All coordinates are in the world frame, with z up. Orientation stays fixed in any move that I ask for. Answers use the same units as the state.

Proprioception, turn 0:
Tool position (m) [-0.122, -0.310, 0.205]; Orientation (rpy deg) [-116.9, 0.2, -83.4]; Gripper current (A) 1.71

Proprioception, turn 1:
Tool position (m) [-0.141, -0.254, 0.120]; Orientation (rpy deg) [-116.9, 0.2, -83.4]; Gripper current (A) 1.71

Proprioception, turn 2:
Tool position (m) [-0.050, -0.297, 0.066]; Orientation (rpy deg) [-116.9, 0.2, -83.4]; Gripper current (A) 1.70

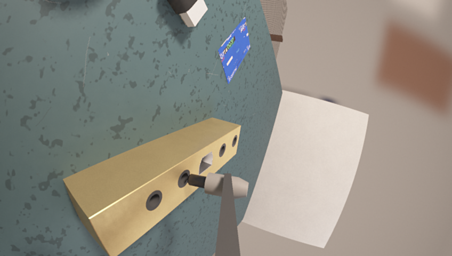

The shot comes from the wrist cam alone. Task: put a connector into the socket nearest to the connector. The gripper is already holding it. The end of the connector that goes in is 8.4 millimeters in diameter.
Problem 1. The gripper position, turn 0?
[-0.122, -0.310, 0.205]
